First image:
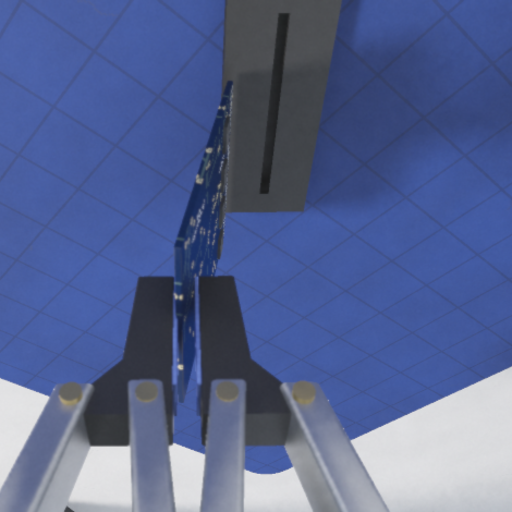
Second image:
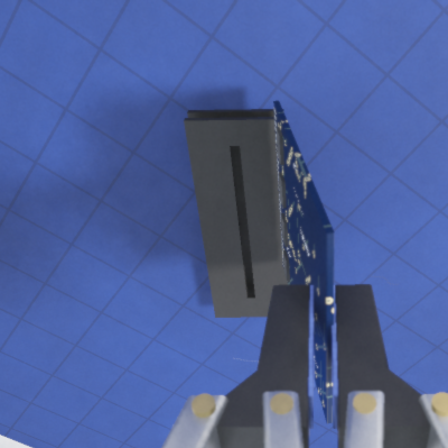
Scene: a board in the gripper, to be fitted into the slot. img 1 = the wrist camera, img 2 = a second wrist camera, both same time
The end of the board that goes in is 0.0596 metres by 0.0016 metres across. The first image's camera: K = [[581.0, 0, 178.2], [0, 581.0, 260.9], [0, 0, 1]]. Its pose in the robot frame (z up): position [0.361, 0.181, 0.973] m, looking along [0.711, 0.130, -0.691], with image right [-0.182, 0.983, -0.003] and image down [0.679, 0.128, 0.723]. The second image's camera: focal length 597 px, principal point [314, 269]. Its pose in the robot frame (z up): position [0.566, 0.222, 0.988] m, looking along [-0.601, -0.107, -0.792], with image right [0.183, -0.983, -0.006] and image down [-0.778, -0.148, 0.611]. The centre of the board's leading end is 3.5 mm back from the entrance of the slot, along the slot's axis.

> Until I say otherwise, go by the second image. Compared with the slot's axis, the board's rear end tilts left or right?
Right
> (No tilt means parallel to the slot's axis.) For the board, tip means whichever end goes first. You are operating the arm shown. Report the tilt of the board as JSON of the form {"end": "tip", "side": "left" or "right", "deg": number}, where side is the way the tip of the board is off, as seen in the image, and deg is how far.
{"end": "tip", "side": "left", "deg": 12}
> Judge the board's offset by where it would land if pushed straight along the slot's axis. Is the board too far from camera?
No
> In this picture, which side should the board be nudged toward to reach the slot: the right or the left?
It should be nudged toward the left.
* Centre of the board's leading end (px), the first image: [225, 166]
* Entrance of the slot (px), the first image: [272, 114]
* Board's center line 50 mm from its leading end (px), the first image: [194, 281]
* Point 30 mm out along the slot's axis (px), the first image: [285, 177]
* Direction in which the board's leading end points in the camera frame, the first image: [0.22, -0.70, 0.68]
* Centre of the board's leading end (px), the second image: [281, 191]
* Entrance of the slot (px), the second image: [243, 228]
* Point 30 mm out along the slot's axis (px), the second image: [233, 285]
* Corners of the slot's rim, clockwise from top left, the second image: [229, 145], [239, 145], [255, 297], [247, 298]
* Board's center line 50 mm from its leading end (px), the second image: [313, 290]
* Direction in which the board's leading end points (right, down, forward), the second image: [-0.21, -0.60, 0.77]
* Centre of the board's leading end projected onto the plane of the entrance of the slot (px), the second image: [281, 185]
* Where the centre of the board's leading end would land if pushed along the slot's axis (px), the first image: [225, 160]
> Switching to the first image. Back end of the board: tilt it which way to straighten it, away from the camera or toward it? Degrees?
Away from the camera, 3°
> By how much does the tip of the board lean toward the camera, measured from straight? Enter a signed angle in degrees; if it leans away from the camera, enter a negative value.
-3°
